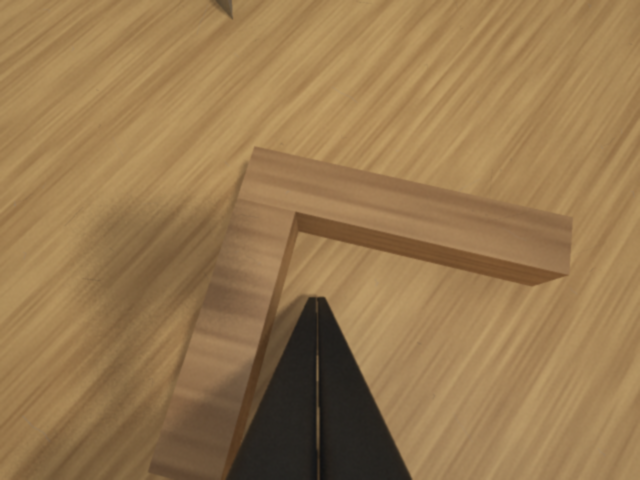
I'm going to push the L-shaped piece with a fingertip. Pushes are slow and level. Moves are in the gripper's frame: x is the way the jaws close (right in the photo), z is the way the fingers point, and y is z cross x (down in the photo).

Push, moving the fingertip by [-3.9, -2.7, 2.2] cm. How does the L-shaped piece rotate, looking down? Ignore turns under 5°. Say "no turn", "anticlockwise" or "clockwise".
clockwise

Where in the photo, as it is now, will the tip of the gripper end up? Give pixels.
[208, 210]

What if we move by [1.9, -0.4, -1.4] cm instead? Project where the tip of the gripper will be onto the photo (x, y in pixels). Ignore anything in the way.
[381, 319]
